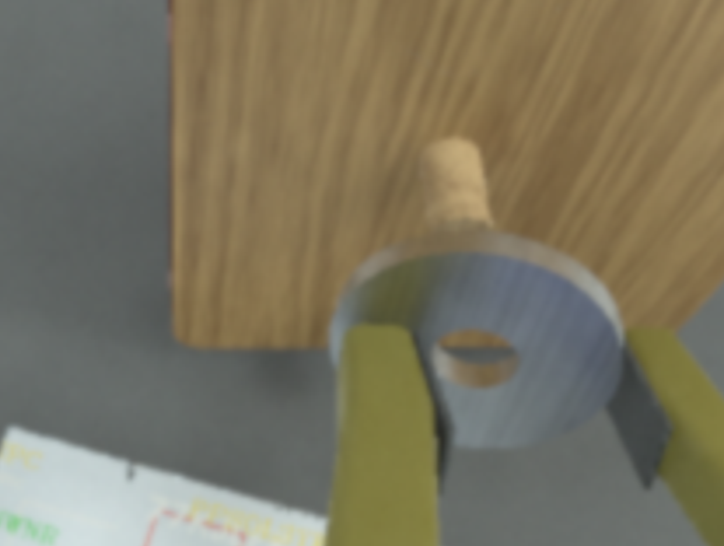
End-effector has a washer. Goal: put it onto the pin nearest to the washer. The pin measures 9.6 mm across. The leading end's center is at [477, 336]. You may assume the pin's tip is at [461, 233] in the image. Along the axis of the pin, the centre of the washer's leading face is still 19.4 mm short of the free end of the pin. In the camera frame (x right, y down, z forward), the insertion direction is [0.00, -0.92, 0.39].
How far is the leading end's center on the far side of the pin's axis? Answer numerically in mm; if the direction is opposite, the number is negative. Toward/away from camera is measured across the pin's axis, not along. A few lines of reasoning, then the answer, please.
Leading end at [477, 336], pin at [461, 233]
Gap along the axis ≈ 19.4 mm
Pushed straight on, it lands at [461, 217]
Its miss has a component of 15.4 px closer to the camera
Scale that way ≈ 3.22 px/mm
Offset = 15.4 / 3.22 = 4.8 mm
So: -4.8
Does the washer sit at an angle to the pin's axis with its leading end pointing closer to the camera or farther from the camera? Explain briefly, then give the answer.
If it were straight, the washer would be seen about 67° from end-on
It's seen about 48° from end-on
Its back end leans 67 - 48 = 19° closer to the camera, so its leading end points farther from the camera
So: farther
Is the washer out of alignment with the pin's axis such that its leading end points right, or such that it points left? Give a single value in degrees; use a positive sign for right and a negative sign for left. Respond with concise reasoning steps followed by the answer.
Leading end at [477, 336]
10 mm back along its center line: [471, 391]
If it were straight, that would be at [485, 402]
The difference has a component of 12.4 px left
At about 7.19 px/mm, that's 12.4 / 7.19 = 1.7 mm
Its back end leans asin(1.7 / 10) = 10° that way, so its leading end points right
So: 10
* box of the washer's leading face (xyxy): [334, 228, 622, 425]
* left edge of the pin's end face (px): [430, 237]
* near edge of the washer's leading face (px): [472, 228]
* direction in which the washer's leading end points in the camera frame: [0.26, -0.76, 0.59]
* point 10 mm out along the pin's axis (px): [469, 291]
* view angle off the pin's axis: 61 degrees
